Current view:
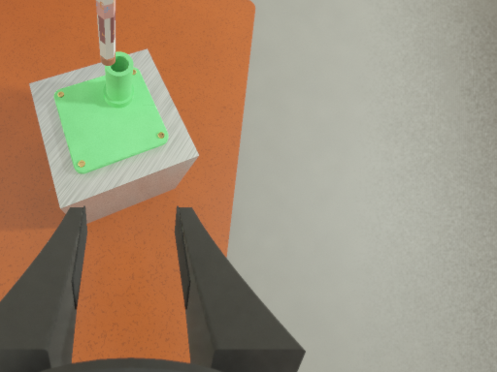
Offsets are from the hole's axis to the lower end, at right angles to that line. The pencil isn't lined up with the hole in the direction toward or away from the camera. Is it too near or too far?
Too near

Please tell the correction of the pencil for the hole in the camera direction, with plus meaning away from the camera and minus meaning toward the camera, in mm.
+3.3 mm

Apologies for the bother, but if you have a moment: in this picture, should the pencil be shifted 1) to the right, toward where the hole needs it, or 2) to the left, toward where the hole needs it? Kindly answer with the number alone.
1

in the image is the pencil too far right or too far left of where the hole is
too far left

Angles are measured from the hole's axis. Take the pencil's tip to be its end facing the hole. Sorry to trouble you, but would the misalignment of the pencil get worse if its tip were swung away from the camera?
Yes
